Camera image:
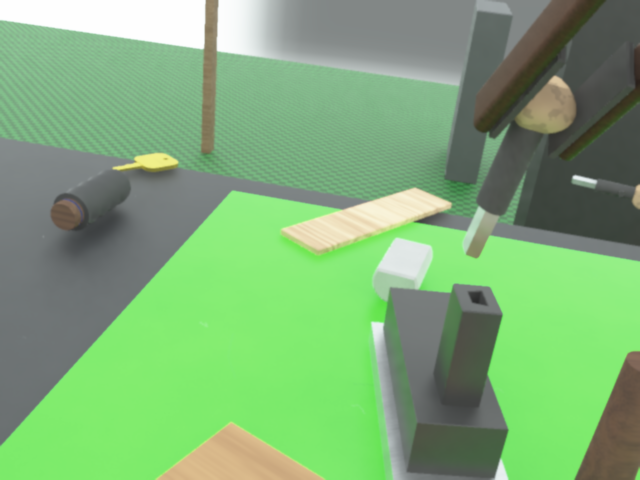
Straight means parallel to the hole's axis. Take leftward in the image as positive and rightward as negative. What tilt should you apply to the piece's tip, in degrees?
-11°
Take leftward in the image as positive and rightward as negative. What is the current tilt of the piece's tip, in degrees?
11°
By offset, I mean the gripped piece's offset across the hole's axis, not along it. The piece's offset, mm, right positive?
-6 mm
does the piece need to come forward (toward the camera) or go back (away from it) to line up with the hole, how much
forward, 5 mm
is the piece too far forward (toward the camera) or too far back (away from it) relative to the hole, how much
too far back, 5 mm
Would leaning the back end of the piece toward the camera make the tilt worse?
Yes
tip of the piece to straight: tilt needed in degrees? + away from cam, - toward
-2°
